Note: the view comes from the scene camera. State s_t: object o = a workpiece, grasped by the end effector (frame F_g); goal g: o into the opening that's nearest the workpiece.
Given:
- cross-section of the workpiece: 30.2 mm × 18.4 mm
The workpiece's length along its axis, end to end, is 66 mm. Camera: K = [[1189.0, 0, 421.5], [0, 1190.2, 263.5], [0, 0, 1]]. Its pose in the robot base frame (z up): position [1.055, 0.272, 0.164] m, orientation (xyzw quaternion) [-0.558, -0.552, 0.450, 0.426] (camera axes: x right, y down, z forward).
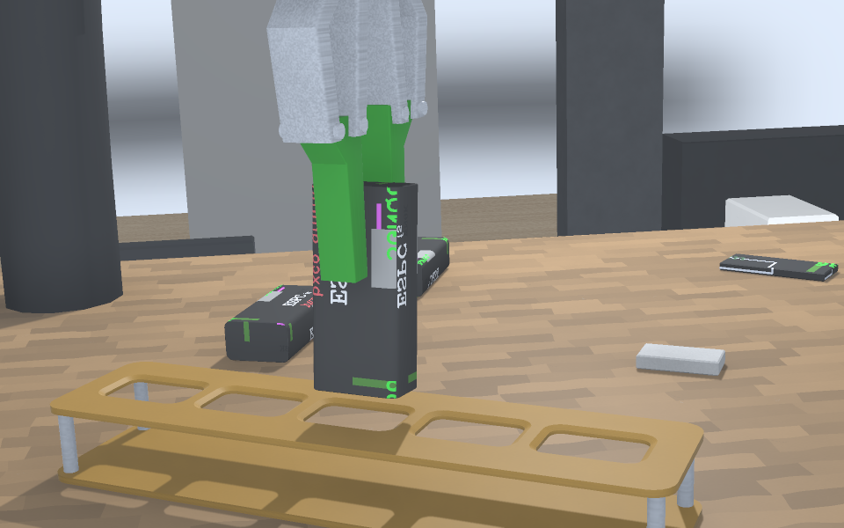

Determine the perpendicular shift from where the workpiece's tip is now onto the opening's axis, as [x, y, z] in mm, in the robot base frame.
[-3.8, -3.7, 0.0]
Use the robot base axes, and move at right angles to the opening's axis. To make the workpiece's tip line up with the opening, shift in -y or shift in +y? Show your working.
Move right ≈ -3.3 mm, along [-0.08, 1.00, 0.00]
Move away from the camera ≈ 4.1 mm, along [-1.00, -0.08, 0.00]
y: -3.3 × 1.0 + 4.1 × -0.08 = -3.6 mm
So: -y
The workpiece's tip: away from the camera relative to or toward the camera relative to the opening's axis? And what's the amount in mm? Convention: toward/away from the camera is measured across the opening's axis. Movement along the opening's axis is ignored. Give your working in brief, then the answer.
Lower end at (365, 388), opening at (356, 413)
Gap along the axis ≈ 10.0 mm
Pushed straight in, it lands at (366, 417)
Its miss has a component of 4.4 px toward the camera
Scale that way ≈ 1.09 px/mm
Offset = 4.4 / 1.09 = 4.0 mm
So: toward, 4.0 mm
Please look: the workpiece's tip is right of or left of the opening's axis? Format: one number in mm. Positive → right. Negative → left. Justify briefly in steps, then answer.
Lower end at (365, 388), opening at (356, 413)
Gap along the axis ≈ 10.0 mm
Pushed straight in, it lands at (366, 417)
Its miss has a component of 10.3 px right
Scale that way ≈ 3.08 px/mm
Offset = 10.3 / 3.08 = 3.3 mm
So: +3.3
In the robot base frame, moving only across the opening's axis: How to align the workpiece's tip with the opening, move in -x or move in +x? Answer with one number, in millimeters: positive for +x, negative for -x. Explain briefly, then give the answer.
Move right ≈ -3.3 mm, along [-0.08, 1.00, 0.00]
Move away from the camera ≈ 4.1 mm, along [-1.00, -0.08, 0.00]
x: -3.3 × -0.08 + 4.1 × -1.0 = -3.8 mm
So: -3.8
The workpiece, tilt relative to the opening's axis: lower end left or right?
left
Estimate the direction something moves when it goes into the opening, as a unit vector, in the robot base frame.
[0.00, 0.00, -1.00]
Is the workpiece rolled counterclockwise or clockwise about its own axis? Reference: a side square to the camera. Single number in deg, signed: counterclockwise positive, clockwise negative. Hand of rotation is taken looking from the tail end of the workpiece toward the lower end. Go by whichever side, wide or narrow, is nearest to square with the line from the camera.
-26
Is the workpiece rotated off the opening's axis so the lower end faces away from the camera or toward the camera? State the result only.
toward
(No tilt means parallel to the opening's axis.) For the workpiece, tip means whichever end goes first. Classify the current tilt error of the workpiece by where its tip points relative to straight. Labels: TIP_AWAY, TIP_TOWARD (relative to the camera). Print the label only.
TIP_TOWARD
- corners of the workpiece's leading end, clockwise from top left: (310, 389), (336, 377), (419, 386), (396, 399)
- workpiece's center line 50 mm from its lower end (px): (365, 233)
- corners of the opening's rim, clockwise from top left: (298, 418), (327, 398), (412, 408), (387, 429)
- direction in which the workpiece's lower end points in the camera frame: [-0.01, 0.99, 0.14]
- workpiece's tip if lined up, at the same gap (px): (354, 384)
